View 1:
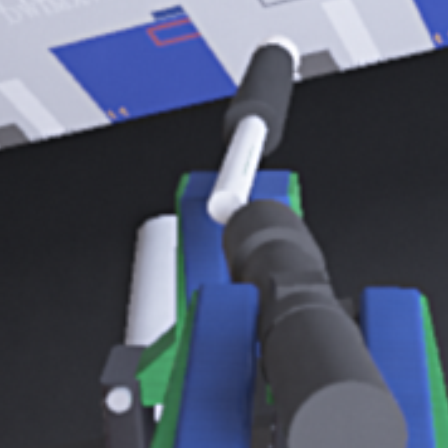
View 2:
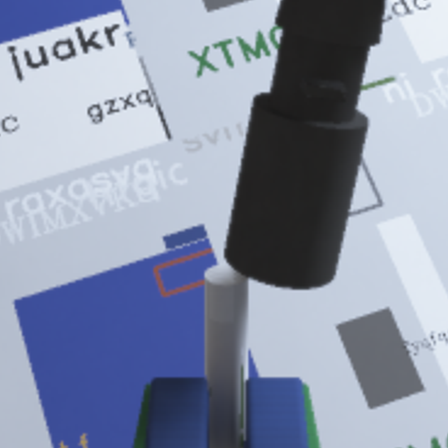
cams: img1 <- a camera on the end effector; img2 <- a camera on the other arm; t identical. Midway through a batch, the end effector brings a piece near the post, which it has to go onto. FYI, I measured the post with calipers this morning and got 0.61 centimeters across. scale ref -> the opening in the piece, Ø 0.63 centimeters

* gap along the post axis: 4 mm
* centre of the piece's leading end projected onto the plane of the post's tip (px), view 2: (278, 291)
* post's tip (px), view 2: (226, 274)
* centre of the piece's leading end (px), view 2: (278, 265)
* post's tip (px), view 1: (226, 207)
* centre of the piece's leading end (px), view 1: (263, 239)
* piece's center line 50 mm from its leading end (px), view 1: (303, 332)
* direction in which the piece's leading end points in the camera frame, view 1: [-0.14, -0.11, 0.98]
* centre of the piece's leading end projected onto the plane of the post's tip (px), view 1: (265, 232)
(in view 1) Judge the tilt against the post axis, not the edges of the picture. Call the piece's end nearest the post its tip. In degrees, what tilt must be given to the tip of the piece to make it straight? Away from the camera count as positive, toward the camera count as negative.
-7°
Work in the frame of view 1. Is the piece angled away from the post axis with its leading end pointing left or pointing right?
left
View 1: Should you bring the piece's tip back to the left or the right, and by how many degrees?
The right, 8°
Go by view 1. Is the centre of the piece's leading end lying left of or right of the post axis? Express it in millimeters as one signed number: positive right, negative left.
+8
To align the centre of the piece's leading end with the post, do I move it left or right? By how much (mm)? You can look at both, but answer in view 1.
left, 8 mm
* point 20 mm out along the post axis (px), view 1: (213, 245)
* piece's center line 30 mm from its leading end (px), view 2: (324, 43)
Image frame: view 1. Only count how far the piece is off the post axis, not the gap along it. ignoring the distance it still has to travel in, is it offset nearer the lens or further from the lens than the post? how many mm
further from the lens, 3 mm
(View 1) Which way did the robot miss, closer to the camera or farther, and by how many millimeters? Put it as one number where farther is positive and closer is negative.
+3 mm
